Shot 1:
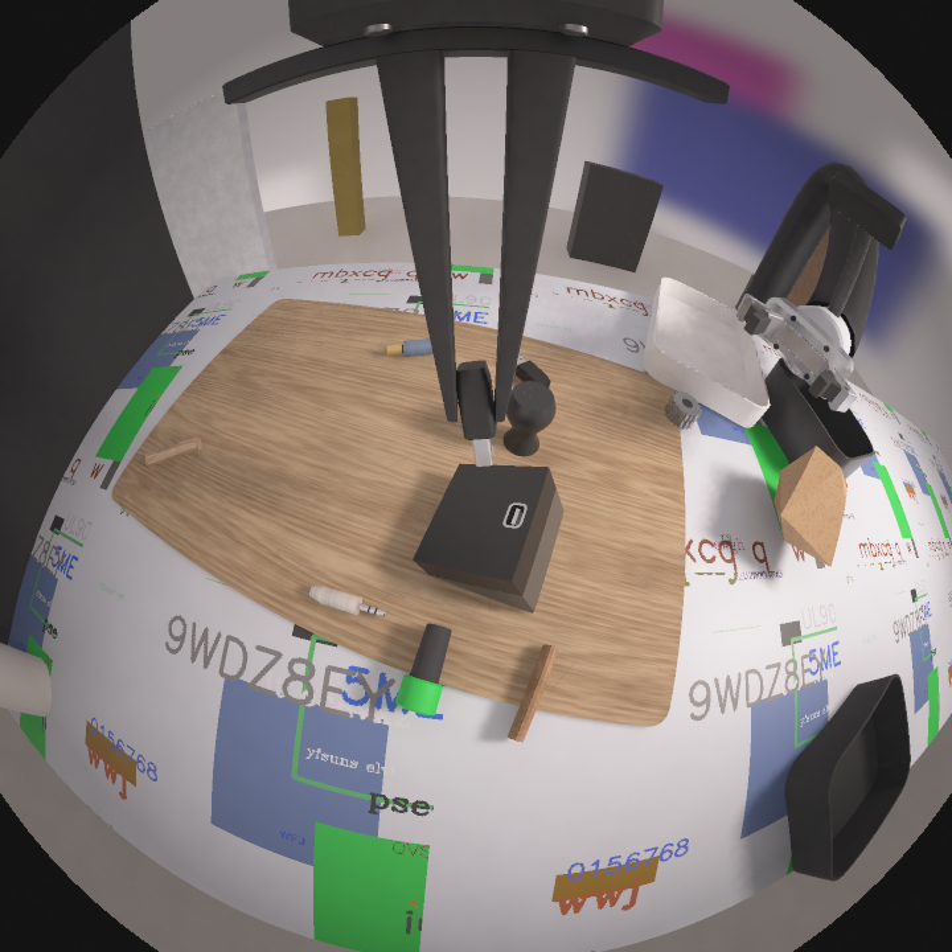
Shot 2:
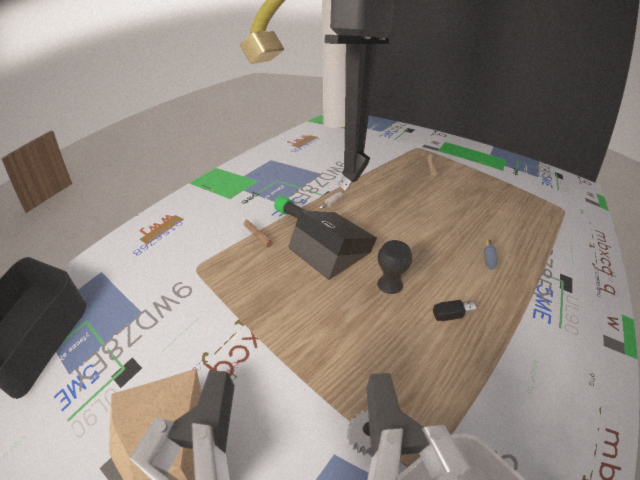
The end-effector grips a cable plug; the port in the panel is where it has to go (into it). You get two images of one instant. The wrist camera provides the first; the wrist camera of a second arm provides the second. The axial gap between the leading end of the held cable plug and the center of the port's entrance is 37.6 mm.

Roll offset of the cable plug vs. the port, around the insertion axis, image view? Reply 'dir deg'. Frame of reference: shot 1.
ccw 20
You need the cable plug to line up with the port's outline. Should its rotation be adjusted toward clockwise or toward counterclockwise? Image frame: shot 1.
It should be adjusted toward clockwise.
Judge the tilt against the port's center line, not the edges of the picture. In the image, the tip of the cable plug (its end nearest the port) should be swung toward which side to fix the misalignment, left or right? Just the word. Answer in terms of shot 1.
right
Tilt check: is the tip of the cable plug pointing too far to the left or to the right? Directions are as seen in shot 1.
left
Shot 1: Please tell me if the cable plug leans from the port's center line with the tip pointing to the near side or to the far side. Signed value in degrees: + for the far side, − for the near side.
-11
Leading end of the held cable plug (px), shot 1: [485, 459]
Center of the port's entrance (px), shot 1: [515, 515]
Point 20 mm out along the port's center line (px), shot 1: [501, 488]
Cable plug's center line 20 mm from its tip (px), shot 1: [478, 410]
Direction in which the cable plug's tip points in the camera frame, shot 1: [0.13, 0.85, 0.52]
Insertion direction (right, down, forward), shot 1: [0.37, 0.63, 0.69]
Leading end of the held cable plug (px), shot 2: [342, 186]
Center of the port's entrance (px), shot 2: [328, 224]
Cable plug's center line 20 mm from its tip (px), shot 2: [353, 169]
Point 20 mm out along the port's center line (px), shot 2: [335, 204]
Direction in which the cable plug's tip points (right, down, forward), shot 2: [-0.45, 0.67, 0.59]
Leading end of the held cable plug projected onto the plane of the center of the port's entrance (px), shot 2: [328, 224]
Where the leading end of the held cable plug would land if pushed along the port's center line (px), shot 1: [513, 514]
